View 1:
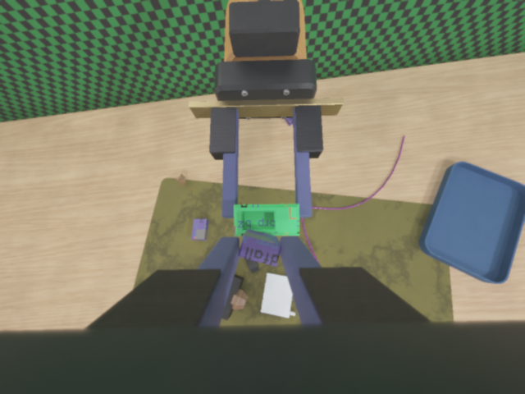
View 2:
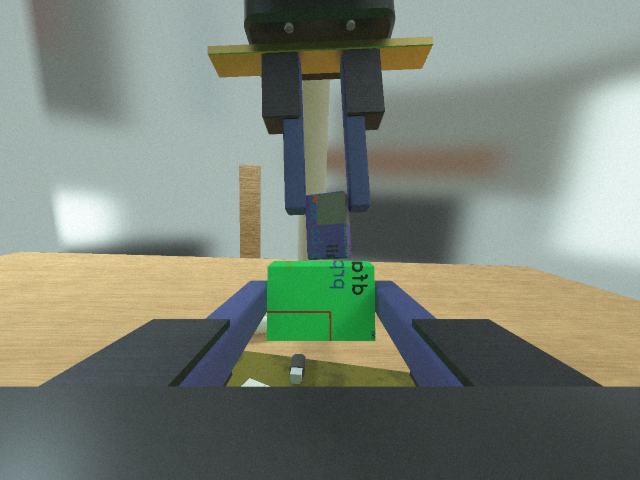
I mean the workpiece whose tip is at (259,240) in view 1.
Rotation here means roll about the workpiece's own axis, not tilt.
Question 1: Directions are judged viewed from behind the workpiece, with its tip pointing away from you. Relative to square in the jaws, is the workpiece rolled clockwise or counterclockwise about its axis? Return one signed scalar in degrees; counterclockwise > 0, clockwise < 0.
-15.7

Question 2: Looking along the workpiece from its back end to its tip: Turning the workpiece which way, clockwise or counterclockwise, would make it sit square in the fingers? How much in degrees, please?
counterclockwise, 15.7 deg

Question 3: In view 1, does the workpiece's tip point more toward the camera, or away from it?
away

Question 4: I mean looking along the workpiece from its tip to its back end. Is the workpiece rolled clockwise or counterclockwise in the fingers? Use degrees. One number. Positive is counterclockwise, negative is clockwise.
15.7
